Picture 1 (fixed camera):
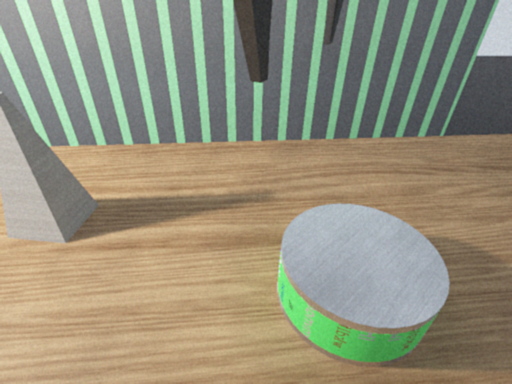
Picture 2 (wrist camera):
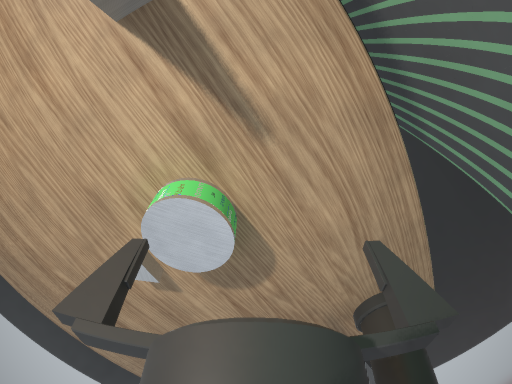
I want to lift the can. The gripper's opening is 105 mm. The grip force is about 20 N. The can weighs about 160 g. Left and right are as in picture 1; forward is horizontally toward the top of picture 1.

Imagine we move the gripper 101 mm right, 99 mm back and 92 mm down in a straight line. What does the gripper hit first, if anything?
Nothing
